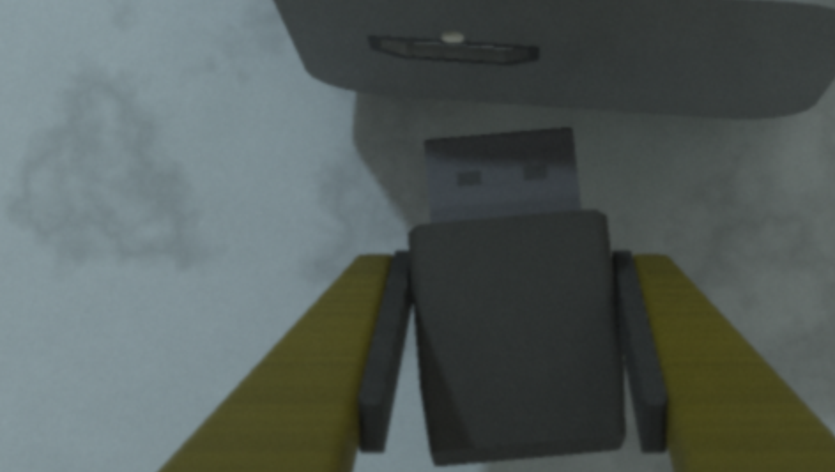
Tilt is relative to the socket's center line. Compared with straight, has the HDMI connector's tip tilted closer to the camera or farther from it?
Farther from the camera.
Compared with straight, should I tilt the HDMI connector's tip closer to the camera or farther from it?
Closer to the camera.
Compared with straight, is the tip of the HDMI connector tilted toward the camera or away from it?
The tip is tilted 7° away from the camera.
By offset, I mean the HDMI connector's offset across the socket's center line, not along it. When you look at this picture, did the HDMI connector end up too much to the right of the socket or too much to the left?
right
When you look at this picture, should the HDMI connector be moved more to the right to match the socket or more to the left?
left
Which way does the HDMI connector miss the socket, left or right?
right
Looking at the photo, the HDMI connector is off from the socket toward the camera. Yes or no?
Yes
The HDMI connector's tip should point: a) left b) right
b
